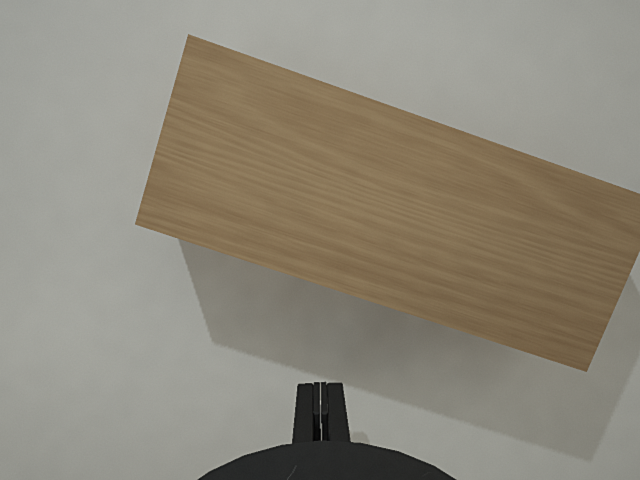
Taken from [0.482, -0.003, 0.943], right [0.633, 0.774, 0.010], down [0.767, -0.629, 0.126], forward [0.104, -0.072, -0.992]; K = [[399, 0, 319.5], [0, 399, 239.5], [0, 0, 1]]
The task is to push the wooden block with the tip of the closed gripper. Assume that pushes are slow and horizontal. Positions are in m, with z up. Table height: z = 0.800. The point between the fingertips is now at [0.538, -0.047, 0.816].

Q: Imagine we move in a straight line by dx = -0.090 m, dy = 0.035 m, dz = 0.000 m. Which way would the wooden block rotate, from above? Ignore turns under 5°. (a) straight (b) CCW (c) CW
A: c

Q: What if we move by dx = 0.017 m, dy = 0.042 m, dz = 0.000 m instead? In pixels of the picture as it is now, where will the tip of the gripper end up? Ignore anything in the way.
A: [449, 363]
